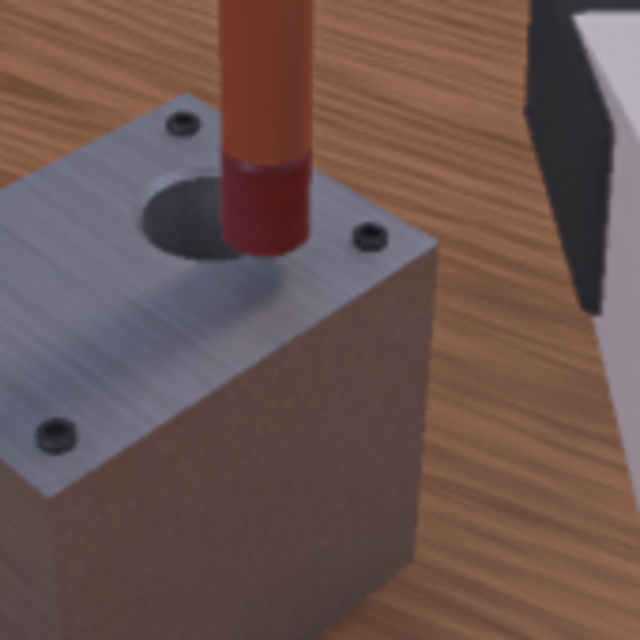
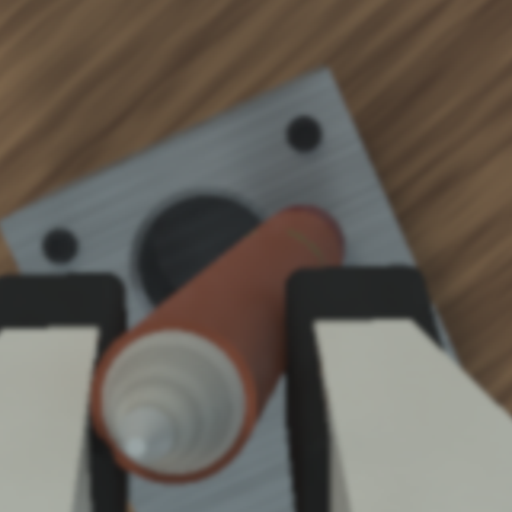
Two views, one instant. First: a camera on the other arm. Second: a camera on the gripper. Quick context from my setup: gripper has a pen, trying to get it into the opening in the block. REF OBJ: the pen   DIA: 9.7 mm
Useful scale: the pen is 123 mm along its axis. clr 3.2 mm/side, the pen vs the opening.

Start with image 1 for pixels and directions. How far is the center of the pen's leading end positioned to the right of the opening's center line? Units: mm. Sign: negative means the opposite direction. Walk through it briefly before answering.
Leading end at (265, 238), opening at (211, 211)
Gap along the axis ≈ 3.6 mm
Pushed straight in, it lands at (265, 264)
Its miss has a component of 54.6 px right
Scale that way ≈ 8.93 px/mm
Offset = 54.6 / 8.93 = 6.1 mm
Final answer: 6.1
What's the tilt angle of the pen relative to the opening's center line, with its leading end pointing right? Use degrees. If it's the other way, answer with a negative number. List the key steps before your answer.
Leading end at (265, 238)
20 mm back along its center line: (266, 77)
If it were straight, that would be at (268, 85)
The difference has a component of 1.6 px left
At about 9.69 px/mm, that's 1.6 / 9.69 = 0.2 mm
Its back end leans asin(0.2 / 20) = 1° that way, so its leading end points right
Final answer: 1
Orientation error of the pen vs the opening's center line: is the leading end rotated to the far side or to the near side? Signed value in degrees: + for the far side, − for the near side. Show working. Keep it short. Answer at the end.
Leading end at (265, 238)
20 mm back along its center line: (266, 77)
If it were straight, that would be at (268, 85)
The difference has a component of 8.0 px to the far side
At about 5.35 px/mm, that's 8.0 / 5.35 = 1.5 mm
Its back end leans asin(1.5 / 20) = 4° that way, so its leading end points to the near side
Final answer: -4
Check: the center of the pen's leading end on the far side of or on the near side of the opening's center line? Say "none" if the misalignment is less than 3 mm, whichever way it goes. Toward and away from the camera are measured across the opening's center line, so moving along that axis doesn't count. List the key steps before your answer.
Leading end at (265, 238), opening at (211, 211)
Gap along the axis ≈ 3.6 mm
Pushed straight in, it lands at (265, 264)
Its miss has a component of 52.5 px to the near side
Scale that way ≈ 5.53 px/mm
Offset = 52.5 / 5.53 = 9.5 mm
Final answer: Near side
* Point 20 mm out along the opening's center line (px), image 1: (210, 64)
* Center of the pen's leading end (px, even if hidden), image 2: (303, 246)
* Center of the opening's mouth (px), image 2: (207, 265)
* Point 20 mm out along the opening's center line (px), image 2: (198, 286)
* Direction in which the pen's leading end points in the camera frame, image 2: [0.12, -0.17, 0.98]
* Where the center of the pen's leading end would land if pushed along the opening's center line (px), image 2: (303, 243)
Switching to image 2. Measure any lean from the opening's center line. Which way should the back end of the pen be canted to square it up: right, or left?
It should be canted right.
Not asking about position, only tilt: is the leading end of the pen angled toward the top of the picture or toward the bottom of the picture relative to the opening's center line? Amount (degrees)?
1° down
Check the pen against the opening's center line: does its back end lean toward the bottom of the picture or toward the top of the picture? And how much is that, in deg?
1° up
